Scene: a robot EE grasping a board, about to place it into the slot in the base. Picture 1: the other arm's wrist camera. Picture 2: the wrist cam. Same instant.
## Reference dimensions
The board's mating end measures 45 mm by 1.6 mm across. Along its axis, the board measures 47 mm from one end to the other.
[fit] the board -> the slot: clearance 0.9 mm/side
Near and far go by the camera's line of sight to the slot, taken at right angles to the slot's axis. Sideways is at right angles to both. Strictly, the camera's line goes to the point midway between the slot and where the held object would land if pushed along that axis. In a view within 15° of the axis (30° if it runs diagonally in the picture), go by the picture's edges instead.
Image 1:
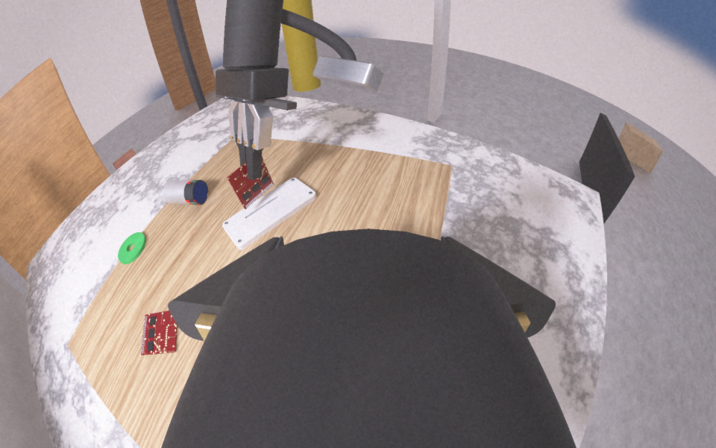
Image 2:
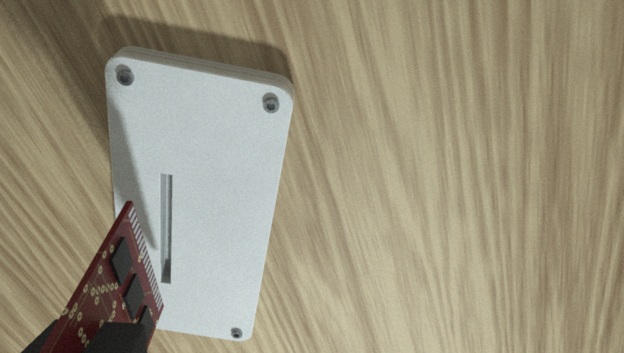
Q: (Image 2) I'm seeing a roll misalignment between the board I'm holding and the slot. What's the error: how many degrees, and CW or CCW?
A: 10° CCW
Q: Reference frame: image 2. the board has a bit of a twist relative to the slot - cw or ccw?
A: ccw
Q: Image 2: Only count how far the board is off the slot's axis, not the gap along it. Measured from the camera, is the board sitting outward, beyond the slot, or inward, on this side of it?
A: Inward
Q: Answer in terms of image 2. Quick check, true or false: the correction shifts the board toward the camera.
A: False
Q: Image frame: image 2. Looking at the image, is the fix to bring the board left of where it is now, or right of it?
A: The fix is to bring it right.
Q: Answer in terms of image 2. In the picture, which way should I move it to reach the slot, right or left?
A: right
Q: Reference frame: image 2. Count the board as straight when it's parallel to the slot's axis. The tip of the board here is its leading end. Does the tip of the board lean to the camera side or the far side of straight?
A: It leans to the camera side, by 4°.
